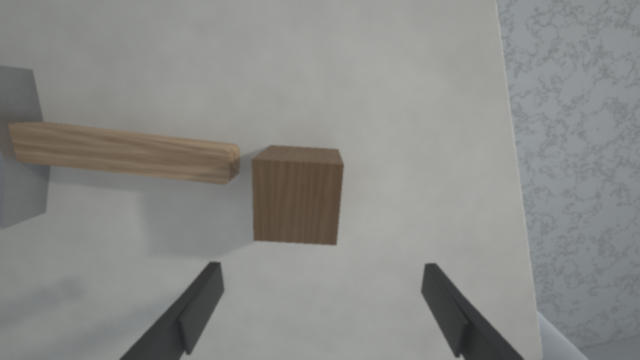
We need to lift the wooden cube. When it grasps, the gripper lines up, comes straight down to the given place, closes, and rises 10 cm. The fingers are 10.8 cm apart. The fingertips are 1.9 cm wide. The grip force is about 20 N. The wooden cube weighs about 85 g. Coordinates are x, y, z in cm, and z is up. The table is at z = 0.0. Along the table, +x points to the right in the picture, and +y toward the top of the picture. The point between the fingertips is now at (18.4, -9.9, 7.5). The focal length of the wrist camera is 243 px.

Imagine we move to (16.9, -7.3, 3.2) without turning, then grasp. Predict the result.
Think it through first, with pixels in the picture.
Open fingertips: (222, 201) and (381, 202)
Their height above the table: 3.2 cm
Way in: clear.
The fingers overlap it by 2.0 cm from their tips.
Width at the pads: 5.2 cm
Once gripped, the pads press on it head-on.
Weight: about 85 g
Center of mass: (300, 190), 0.6 cm horizontally from the middle of where it's gripped
The pads can hold that.
Answer: It's held firmly, and lifts cleanly.

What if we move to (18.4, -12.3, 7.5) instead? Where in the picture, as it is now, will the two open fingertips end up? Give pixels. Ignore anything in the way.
(227, 310) and (417, 311)

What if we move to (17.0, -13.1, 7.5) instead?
(206, 321) and (392, 323)

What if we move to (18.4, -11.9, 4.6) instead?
(243, 272) and (402, 273)

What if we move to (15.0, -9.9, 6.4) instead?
(173, 263) and (357, 264)

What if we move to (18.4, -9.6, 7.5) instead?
(222, 270) and (423, 272)

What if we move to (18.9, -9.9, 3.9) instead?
(250, 241) and (409, 242)

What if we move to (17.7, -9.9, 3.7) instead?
(235, 239) and (391, 240)

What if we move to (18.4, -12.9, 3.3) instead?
(249, 272) and (395, 273)
